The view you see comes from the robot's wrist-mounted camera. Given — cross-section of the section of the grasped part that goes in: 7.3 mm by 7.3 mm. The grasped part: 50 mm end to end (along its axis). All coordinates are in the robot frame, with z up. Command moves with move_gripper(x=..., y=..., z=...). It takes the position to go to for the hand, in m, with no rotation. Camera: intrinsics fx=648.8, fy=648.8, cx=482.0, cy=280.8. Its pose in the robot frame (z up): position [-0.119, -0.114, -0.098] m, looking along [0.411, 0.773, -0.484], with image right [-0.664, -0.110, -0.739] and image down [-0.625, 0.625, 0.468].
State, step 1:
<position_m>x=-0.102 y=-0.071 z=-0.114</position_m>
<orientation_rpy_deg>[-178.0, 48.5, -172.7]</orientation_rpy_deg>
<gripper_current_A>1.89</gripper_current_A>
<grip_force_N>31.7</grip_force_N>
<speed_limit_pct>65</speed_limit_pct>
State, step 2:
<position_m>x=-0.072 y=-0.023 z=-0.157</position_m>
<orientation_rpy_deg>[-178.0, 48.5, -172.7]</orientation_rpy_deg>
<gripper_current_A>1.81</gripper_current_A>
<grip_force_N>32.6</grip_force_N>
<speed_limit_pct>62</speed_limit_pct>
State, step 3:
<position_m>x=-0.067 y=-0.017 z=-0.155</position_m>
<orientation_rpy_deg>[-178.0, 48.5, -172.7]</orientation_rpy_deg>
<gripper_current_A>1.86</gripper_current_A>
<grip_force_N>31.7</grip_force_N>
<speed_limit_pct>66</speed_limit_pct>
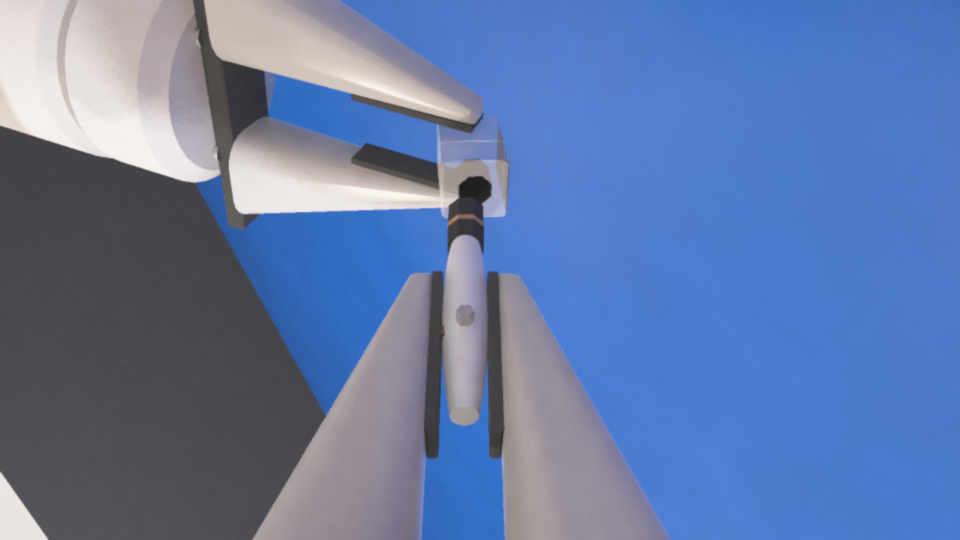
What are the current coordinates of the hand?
x=-0.067 y=-0.017 z=-0.155
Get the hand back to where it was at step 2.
move_gripper(x=-0.072, y=-0.023, z=-0.157)
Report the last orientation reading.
[-178.0, 48.5, -172.7]
